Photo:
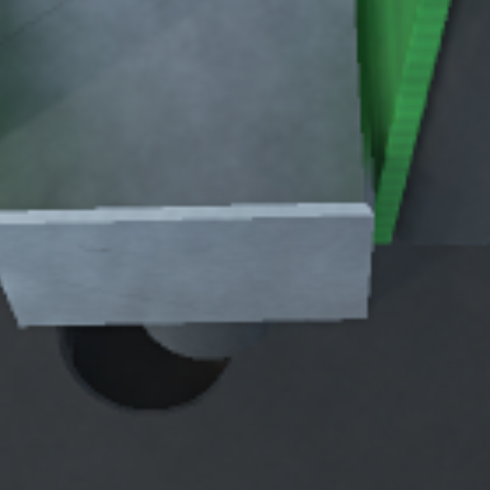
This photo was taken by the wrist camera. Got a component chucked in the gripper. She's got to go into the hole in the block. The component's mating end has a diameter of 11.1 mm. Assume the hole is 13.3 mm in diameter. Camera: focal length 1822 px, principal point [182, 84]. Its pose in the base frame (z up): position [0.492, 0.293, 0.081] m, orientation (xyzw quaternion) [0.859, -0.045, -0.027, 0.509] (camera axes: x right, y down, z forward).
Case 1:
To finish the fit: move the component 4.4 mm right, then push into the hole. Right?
Not yet. That move goes the wrong way. Swing the component's tail end 4 degrees right, pivoting on its tip. Shift the component 4.4 mm left. Then push it straight in.
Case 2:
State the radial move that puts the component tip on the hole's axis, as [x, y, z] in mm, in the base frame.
[-4.3, 0.5, -0.5]
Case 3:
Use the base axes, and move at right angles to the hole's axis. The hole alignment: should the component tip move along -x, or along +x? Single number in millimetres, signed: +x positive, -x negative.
-4.3
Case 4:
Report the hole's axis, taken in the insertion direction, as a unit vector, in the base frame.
[-0.10, -0.99, 0.00]
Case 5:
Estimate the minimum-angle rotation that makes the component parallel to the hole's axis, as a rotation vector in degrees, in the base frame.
[-2, 0, -4]
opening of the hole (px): [150, 324]
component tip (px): [209, 285]
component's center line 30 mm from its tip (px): [182, 102]
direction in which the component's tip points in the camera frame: [0.06, 0.45, 0.89]
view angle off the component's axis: 21 degrees
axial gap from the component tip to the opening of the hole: 9.1 mm
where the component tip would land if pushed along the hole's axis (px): [207, 330]
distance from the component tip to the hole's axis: 4.4 mm
